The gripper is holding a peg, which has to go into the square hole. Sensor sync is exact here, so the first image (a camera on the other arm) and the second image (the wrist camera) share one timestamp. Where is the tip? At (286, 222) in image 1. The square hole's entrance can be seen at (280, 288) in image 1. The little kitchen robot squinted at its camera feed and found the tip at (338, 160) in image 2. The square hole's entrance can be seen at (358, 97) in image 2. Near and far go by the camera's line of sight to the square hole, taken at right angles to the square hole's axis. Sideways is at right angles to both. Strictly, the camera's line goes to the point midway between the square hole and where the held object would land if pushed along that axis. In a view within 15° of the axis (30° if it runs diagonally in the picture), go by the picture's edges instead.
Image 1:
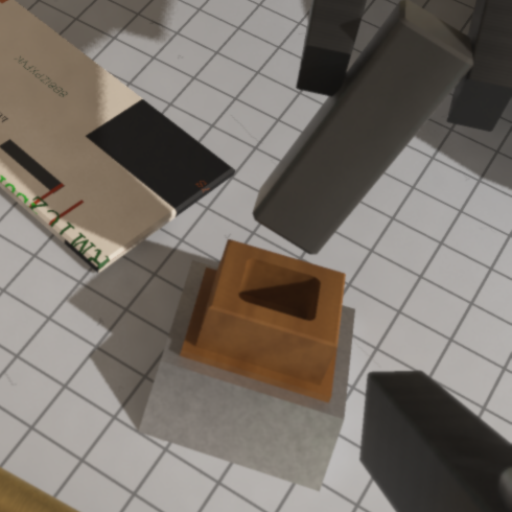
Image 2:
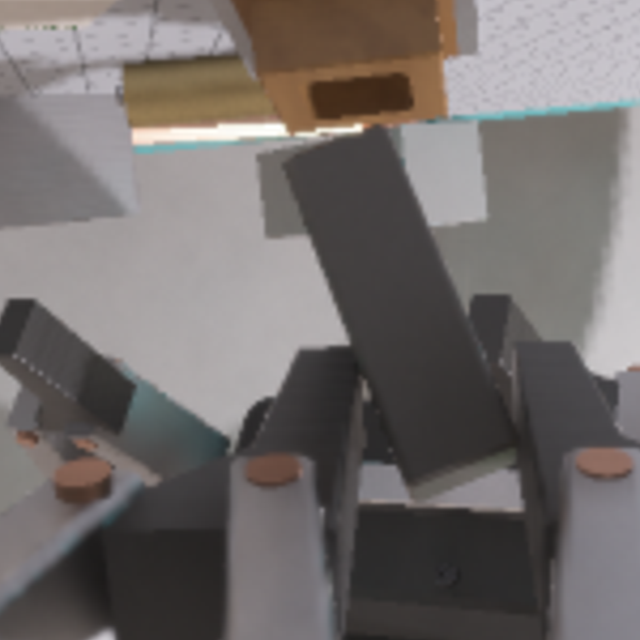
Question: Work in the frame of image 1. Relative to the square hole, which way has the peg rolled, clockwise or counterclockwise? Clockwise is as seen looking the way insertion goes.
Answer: clockwise
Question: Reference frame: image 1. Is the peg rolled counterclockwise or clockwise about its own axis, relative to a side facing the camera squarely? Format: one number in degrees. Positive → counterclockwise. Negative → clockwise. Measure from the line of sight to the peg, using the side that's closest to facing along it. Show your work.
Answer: Across its tip, its midline runs from (257, 205) to (314, 240)
Square to the camera, that would run from (258, 202) to (313, 243)
So it's rolled about 10° counterclockwise
Answer: +10
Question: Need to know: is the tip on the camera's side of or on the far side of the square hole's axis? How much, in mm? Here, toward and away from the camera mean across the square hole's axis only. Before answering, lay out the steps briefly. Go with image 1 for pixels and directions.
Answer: Image 1: tip at (286, 222), square hole at (280, 288)
Image 2: tip at (338, 160), square hole at (358, 97)
Let g be the gap along the axis, d the offset away from image 1's camera, and s the offset to the right in image 1
s ≈ -2.9 mm
In image 1 it looks 10.4 mm out along the axis: 0.82 g + 0.57 d + 0.01 s = 10.4
In image 2 it looks 6.8 mm out along the axis: 0.93 g - 0.36 d = 6.8
Solving: g = 9.2 mm, d = 5.0 mm
Answer: 5.0 mm to the far side
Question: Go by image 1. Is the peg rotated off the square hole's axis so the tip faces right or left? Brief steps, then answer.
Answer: Tip at (286, 222)
30 mm back along its center line: (403, 73)
If it were straight, that would be at (348, 57)
The difference has a component of 57.7 px right
At about 7.02 px/mm, that's 57.7 / 7.02 = 8.2 mm
Its rear end leans asin(8.2 / 30) = 16° that way, so its tip points left
Answer: left
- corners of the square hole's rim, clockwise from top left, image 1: (247, 256), (321, 278), (314, 322), (237, 299)
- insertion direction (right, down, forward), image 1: [-0.13, 0.76, 0.63]
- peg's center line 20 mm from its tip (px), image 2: (402, 319)
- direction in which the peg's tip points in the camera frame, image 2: [-0.37, -0.87, 0.32]
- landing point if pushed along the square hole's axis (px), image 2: (331, 83)
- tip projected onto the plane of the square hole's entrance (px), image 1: (269, 266)
